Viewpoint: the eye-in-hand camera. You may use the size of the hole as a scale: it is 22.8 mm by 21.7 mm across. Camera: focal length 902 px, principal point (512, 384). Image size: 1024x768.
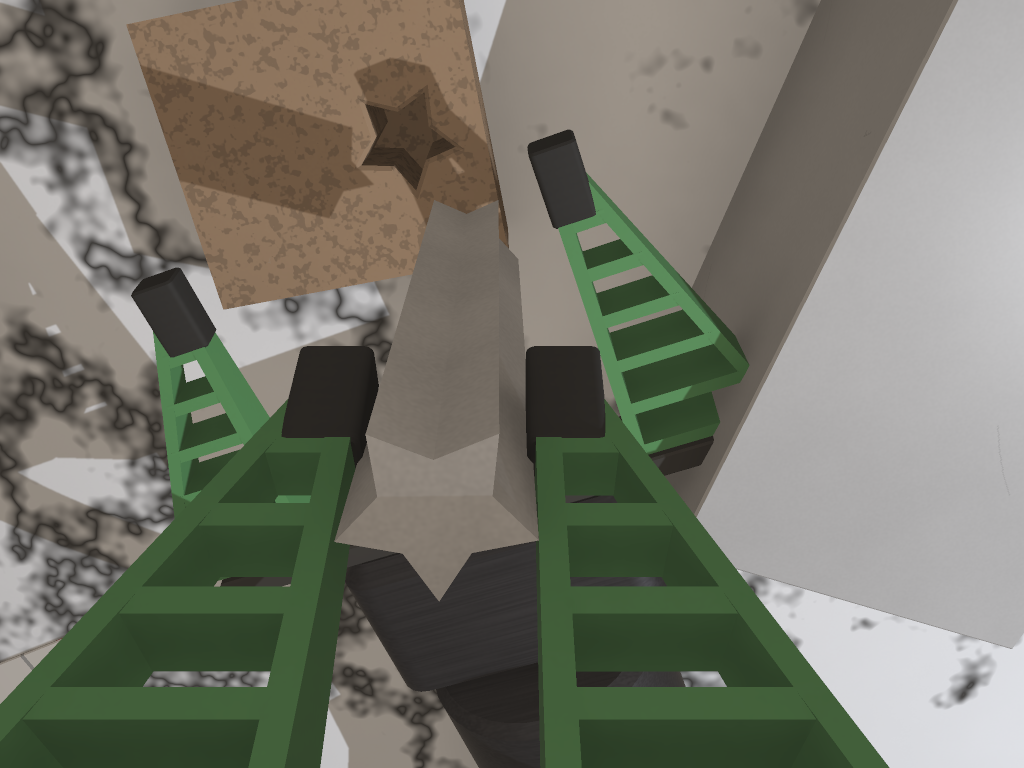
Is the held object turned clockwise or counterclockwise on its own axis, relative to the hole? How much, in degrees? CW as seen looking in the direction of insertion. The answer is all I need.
Clockwise, 11°
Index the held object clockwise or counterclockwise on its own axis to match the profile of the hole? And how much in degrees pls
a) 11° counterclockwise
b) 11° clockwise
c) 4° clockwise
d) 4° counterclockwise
a
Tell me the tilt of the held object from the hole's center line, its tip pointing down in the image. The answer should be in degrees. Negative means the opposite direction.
0
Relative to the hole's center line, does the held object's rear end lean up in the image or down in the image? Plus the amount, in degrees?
0°
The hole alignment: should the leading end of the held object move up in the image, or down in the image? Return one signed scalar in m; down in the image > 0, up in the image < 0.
-0.0159
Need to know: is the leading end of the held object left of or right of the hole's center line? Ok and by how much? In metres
Right, 0.0154 m
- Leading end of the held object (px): (467, 243)
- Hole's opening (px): (404, 141)
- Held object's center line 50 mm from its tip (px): (457, 326)
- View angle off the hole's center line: 11°
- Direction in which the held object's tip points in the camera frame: [-0.01, -0.41, 0.91]
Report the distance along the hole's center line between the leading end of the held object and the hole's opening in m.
Hard to tell from nearly end-on: about 0.0210 to 0.0440 m. A side view would help.
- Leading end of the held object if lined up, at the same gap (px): (389, 166)
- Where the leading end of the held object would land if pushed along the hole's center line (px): (471, 208)
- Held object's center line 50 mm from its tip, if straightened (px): (457, 328)
